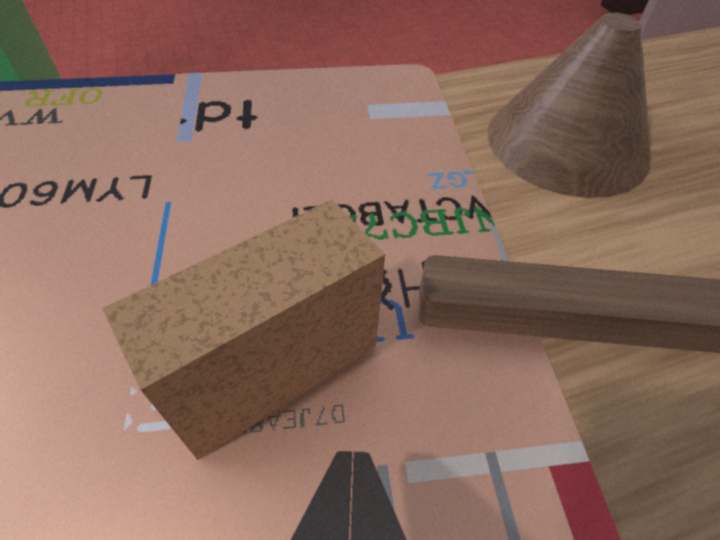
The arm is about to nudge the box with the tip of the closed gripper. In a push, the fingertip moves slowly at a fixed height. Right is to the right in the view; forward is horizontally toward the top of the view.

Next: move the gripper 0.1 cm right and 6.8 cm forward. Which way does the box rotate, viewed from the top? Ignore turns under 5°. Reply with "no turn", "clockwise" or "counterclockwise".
counterclockwise

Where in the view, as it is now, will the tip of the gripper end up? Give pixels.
(357, 243)

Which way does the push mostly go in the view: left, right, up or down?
up

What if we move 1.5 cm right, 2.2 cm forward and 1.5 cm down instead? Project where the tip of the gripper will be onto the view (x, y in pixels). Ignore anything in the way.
(405, 397)

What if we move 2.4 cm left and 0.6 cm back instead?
(247, 486)

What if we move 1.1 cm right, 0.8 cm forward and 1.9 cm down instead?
(392, 447)

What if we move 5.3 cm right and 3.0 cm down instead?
(531, 491)

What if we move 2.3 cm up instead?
(354, 424)

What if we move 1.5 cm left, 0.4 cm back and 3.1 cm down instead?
(297, 504)
